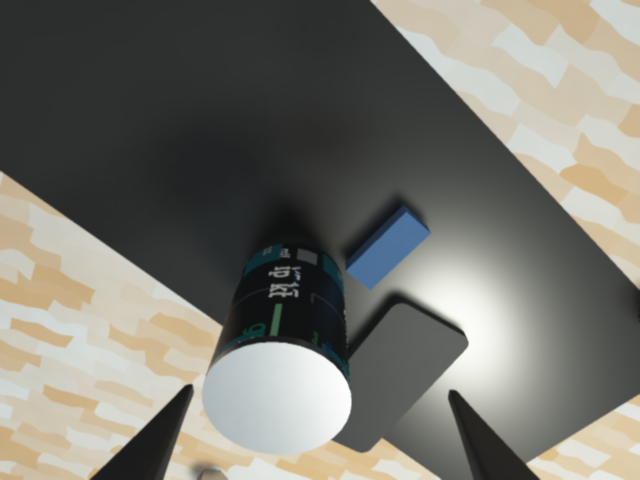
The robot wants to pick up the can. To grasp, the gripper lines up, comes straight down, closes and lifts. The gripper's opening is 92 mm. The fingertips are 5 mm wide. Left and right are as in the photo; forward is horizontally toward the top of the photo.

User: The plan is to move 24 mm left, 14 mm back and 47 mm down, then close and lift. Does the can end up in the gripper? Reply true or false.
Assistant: false

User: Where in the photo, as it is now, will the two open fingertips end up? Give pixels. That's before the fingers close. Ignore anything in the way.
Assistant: [173, 338] and [368, 342]

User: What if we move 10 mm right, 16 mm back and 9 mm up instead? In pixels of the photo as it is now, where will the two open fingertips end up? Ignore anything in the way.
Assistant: [219, 441] and [476, 446]

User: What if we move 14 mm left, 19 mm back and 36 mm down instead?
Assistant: [188, 362] and [391, 366]

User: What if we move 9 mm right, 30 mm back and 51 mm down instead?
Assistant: [246, 360] and [433, 363]

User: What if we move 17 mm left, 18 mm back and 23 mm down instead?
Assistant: [173, 381] and [389, 385]

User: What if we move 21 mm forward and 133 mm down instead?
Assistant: [248, 205] and [398, 207]

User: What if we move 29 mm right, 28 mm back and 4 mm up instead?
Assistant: [275, 452] and [518, 458]

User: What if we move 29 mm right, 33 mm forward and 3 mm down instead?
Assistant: [271, 307] and [546, 312]
